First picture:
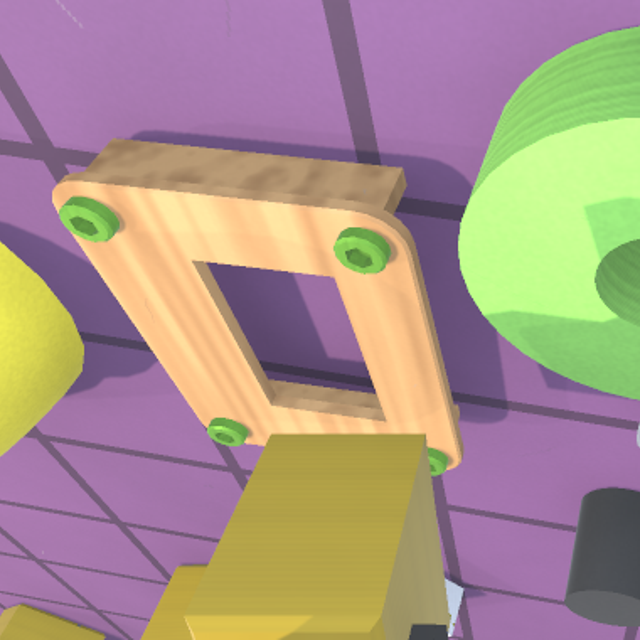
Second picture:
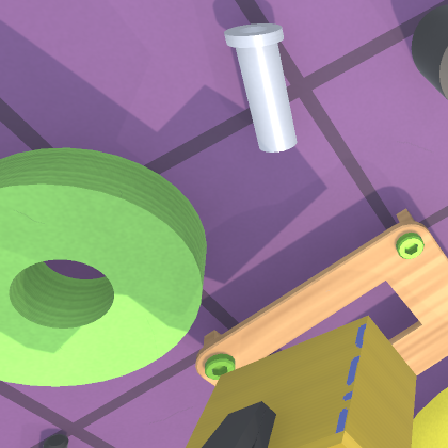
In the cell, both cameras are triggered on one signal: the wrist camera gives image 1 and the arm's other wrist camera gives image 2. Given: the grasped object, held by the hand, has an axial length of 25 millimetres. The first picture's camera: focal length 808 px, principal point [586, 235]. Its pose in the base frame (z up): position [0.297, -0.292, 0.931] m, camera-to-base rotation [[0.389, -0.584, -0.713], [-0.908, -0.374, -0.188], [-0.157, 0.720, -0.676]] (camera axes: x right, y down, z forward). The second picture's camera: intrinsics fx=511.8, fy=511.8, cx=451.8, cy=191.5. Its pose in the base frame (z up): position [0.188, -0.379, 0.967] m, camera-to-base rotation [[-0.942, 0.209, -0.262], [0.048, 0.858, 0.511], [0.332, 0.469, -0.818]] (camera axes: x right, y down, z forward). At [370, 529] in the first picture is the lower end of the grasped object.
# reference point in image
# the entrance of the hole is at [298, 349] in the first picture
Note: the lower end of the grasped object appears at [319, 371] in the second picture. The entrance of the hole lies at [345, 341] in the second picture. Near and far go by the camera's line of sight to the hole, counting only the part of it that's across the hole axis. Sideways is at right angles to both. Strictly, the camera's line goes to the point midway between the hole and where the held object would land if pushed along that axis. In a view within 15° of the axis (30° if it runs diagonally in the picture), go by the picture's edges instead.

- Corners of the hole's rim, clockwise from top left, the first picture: [191, 259], [334, 277], [386, 421], [271, 405]
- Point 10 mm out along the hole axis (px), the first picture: [269, 409]
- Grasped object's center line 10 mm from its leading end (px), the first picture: [349, 600]
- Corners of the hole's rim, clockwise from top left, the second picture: [260, 360], [385, 280], [422, 324], [307, 398]
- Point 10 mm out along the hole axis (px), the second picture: [352, 372]
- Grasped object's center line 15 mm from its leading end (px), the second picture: [299, 442]
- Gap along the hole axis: 23.3 mm
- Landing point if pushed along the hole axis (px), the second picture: [307, 295]
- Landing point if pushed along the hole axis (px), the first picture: [424, 371]
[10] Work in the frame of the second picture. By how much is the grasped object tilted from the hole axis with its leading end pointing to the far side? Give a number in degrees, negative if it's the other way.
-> +0.7
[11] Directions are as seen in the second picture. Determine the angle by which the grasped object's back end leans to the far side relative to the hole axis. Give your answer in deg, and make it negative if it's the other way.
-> -0.7
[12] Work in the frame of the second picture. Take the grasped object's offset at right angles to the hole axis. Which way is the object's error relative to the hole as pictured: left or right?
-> Left
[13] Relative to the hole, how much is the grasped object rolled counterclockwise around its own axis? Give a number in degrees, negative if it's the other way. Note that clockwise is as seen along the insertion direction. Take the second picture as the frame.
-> +0.9
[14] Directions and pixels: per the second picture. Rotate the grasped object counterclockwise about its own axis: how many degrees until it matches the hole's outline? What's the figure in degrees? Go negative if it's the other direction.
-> -0.9
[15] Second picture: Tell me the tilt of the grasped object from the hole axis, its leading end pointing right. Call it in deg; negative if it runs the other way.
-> +19.4
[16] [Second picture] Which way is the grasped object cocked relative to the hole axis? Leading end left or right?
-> Right
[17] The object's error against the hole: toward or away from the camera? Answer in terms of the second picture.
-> Toward
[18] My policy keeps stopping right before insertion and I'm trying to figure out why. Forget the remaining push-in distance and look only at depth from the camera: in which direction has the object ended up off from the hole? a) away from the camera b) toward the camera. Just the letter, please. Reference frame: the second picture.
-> b
